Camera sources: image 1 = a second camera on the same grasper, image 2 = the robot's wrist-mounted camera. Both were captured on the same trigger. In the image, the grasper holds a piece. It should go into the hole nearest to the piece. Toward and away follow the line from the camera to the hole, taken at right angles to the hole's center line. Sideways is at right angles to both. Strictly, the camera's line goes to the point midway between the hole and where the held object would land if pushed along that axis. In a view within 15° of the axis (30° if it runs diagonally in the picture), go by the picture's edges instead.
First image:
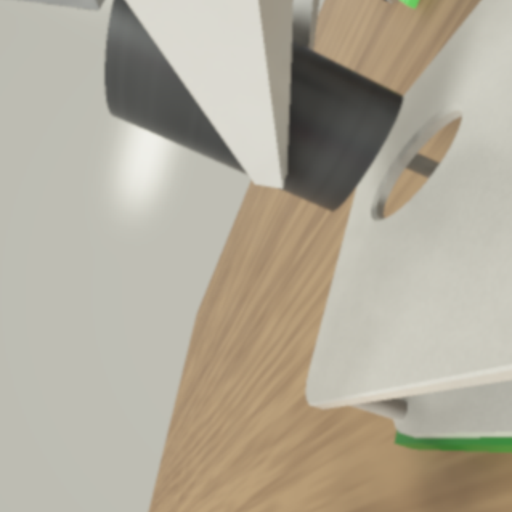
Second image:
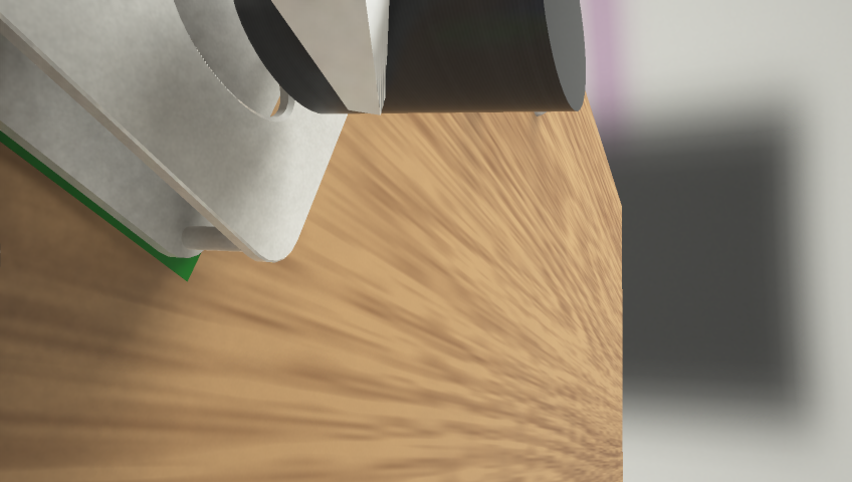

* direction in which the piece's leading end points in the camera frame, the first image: [0.91, 0.36, 0.21]
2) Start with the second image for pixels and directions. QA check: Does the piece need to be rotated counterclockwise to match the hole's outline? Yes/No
No
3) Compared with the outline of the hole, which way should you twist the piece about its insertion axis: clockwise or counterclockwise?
Twist it clockwise.
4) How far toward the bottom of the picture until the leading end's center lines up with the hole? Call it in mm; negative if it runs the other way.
-1.3
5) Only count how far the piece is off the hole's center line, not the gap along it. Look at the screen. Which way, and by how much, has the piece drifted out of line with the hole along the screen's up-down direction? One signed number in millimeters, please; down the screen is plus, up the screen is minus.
+1.3 mm
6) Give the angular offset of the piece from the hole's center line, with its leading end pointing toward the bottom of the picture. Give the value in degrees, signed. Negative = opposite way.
-2
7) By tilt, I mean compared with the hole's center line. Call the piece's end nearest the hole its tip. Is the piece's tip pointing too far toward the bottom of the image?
No
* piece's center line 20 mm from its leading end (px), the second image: (392, 35)
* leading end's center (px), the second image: (291, 42)
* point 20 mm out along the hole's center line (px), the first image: (318, 126)
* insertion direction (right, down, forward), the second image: [-0.91, -0.03, 0.42]
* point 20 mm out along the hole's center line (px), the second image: (335, 28)
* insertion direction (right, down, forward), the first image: [0.91, 0.33, 0.24]
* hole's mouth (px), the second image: (239, 41)
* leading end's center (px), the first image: (362, 159)
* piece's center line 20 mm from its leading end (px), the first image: (268, 115)
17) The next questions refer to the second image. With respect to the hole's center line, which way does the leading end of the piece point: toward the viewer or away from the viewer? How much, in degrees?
1 deg away
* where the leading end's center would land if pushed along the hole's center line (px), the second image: (249, 47)
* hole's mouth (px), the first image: (410, 167)
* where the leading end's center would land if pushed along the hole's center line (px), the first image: (403, 177)
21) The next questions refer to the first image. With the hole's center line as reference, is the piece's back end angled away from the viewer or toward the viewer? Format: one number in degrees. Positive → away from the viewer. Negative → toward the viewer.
2
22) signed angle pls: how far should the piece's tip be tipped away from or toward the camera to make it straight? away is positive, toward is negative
+2°
